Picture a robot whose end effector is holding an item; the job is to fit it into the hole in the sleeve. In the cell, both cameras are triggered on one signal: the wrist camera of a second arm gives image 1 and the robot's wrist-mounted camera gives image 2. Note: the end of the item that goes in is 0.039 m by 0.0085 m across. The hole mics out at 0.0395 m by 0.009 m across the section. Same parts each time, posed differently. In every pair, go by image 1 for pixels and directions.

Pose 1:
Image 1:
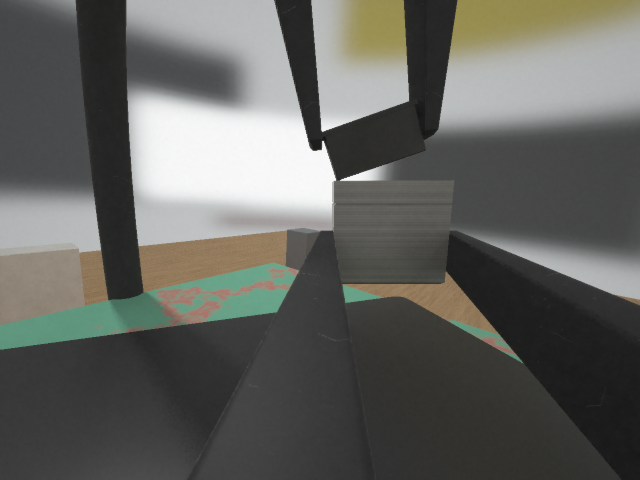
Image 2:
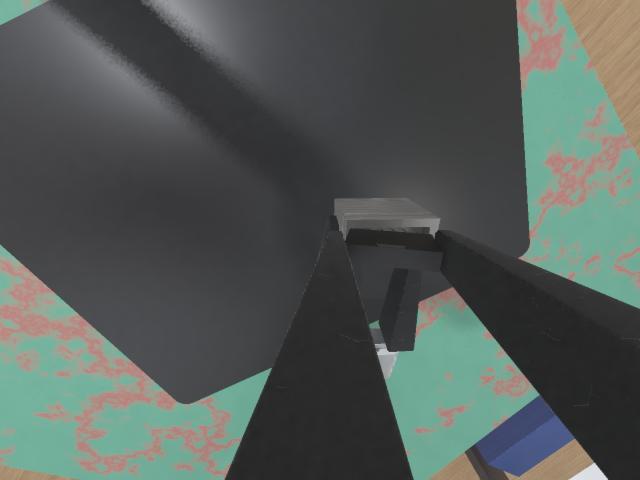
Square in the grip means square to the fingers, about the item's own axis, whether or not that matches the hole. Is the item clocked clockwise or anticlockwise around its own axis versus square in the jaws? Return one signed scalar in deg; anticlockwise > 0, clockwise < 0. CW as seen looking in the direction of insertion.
0
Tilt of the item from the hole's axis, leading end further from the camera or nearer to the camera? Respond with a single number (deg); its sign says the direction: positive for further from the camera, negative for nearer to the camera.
5
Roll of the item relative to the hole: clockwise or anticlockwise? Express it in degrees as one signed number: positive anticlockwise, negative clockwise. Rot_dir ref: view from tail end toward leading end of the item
1
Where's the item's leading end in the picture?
[379, 166]

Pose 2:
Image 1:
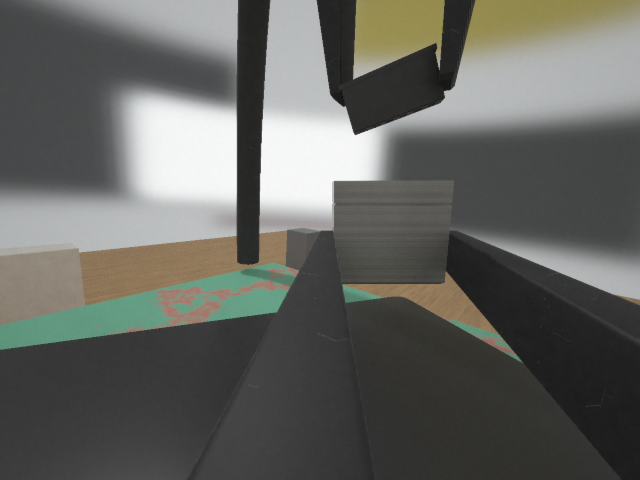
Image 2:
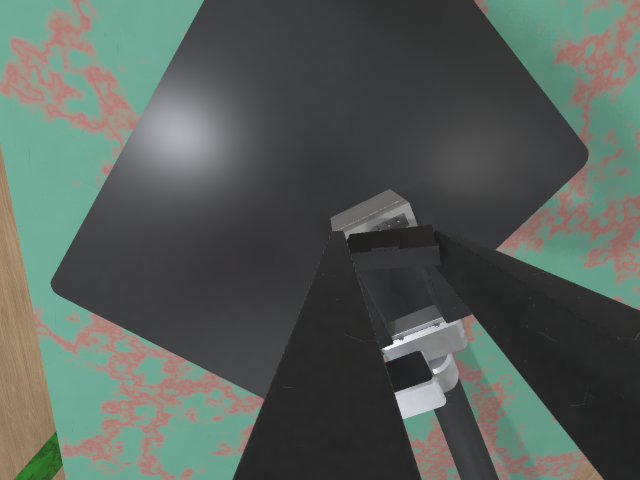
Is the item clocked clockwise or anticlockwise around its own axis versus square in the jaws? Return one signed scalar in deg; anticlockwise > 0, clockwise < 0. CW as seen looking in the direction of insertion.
15
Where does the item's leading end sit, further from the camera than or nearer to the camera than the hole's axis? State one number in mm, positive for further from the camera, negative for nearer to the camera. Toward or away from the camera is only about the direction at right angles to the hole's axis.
8
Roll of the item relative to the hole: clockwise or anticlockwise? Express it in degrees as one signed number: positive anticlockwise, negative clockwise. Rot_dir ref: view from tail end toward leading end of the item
-13
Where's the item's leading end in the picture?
[396, 118]

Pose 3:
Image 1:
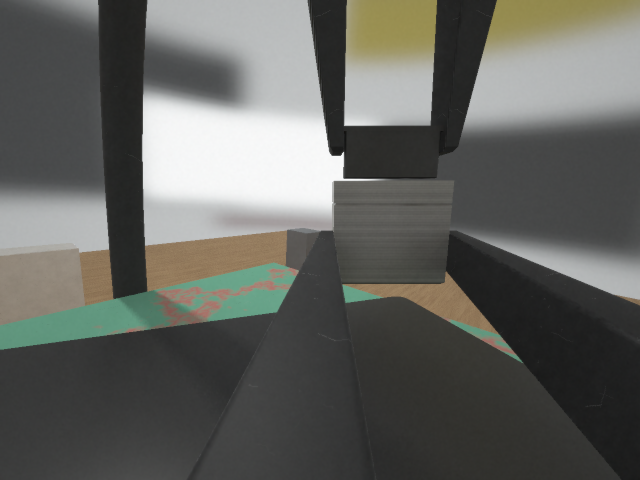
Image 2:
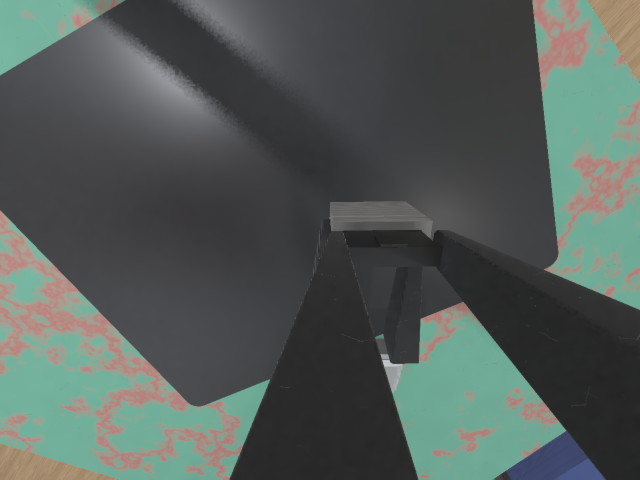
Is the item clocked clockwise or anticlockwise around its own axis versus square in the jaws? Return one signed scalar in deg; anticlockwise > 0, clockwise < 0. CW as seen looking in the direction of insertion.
0
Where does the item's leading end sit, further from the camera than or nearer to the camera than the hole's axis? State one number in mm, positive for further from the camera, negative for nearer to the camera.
0
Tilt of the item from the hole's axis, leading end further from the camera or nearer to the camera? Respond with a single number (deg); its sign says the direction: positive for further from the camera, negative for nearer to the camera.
0
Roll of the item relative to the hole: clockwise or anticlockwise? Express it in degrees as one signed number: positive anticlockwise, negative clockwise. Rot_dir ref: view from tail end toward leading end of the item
0
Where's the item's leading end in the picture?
[388, 178]
